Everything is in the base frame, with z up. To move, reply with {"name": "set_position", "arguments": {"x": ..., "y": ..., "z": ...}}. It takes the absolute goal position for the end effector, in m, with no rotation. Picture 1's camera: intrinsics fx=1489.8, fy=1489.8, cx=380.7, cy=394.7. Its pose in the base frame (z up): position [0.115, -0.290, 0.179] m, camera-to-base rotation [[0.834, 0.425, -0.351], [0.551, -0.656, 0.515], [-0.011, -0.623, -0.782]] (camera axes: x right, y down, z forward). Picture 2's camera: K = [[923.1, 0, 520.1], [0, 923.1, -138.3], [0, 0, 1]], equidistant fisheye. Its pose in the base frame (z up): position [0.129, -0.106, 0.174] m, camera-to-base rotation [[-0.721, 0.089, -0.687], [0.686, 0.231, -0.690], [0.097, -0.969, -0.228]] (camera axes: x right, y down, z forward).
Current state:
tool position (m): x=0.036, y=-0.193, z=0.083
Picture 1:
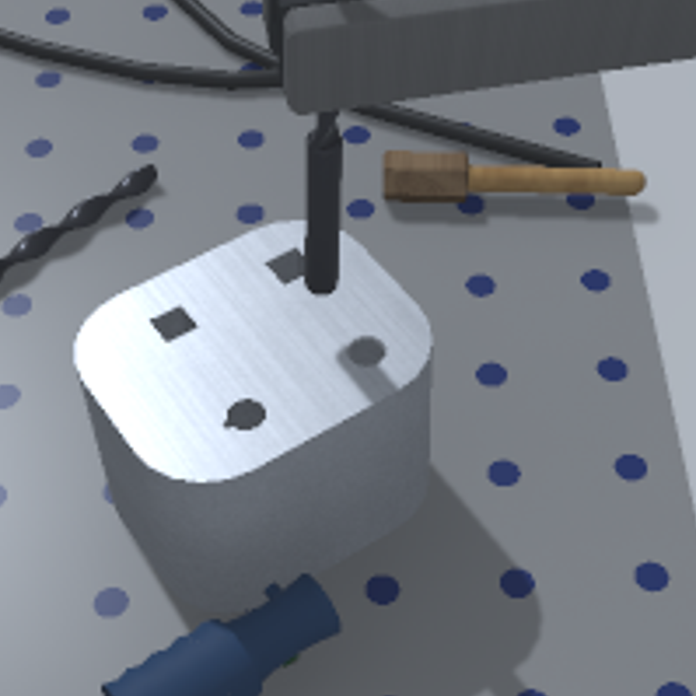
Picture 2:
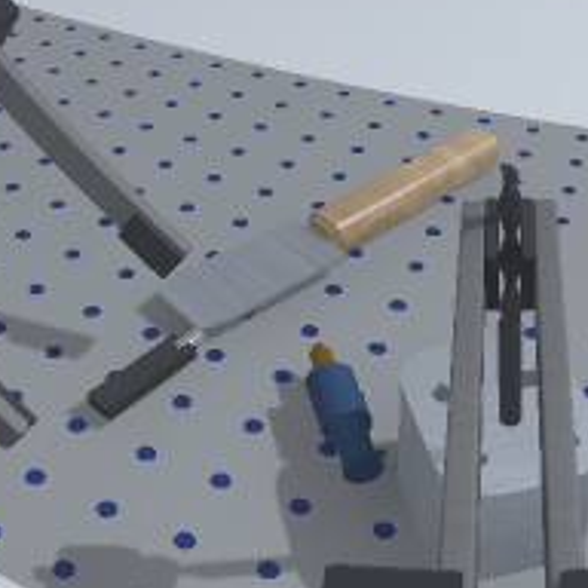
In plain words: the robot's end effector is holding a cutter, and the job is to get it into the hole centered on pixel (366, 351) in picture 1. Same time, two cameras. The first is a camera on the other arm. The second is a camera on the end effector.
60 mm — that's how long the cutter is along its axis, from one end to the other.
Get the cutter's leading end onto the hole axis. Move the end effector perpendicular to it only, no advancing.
{"name": "set_position", "arguments": {"x": 0.043, "y": -0.194, "z": 0.083}}
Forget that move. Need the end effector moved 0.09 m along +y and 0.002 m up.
{"name": "set_position", "arguments": {"x": 0.036, "y": -0.103, "z": 0.085}}
